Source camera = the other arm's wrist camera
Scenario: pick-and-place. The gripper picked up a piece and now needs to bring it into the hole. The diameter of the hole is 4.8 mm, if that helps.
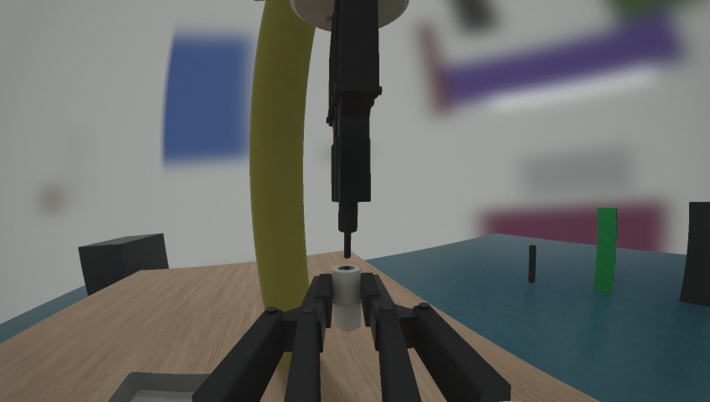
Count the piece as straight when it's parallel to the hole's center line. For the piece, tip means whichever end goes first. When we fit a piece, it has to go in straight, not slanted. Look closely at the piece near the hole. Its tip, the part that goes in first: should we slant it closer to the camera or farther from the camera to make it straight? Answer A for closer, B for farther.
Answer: A
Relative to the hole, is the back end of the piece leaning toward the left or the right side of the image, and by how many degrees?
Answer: Toward the right side, 2 degrees
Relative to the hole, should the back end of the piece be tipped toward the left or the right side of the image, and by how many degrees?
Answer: Toward the left side, 2 degrees
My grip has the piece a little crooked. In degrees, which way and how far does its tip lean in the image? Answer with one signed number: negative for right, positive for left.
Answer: 2°
